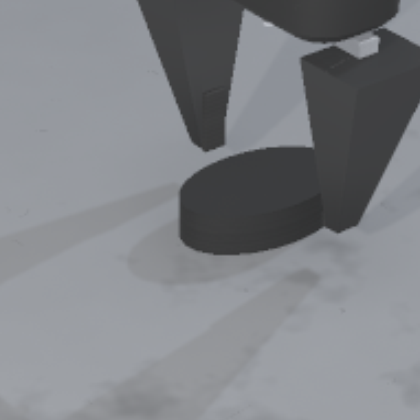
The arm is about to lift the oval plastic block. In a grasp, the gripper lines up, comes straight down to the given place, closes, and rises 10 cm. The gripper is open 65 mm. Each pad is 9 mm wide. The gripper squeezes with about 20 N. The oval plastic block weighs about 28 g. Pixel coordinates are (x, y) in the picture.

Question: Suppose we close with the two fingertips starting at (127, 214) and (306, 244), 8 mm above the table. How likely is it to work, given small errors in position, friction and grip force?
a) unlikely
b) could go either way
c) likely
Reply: a
